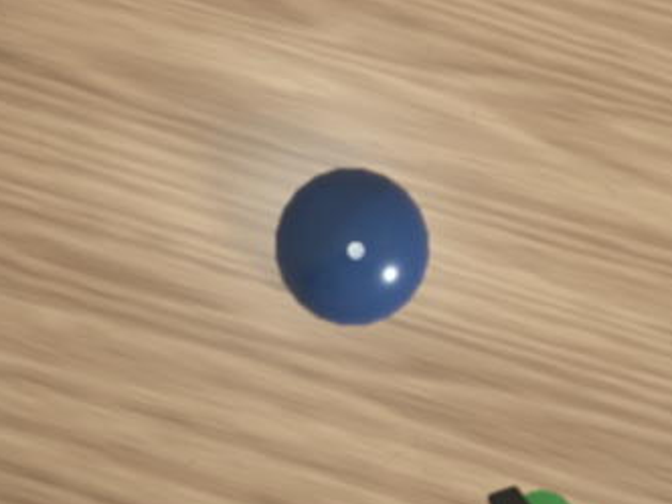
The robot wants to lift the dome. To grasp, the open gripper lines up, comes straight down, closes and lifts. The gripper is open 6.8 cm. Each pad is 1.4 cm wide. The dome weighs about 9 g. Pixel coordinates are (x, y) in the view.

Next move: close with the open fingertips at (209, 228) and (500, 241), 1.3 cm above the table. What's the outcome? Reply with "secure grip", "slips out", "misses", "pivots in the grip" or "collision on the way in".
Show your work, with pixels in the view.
Way in: clear.
The fingers overlap it by 0.7 cm from their tips.
They meet a corner or a slope.
That's too steep for friction to hold.
Answer: slips out
